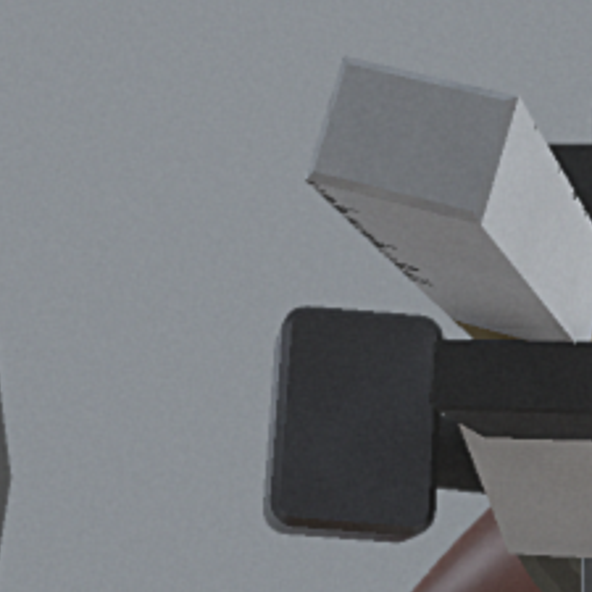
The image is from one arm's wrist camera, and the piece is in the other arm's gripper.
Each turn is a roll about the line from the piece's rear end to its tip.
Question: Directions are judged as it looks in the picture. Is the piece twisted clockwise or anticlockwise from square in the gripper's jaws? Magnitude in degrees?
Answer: Clockwise, 13.9°
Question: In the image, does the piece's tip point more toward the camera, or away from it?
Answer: Toward
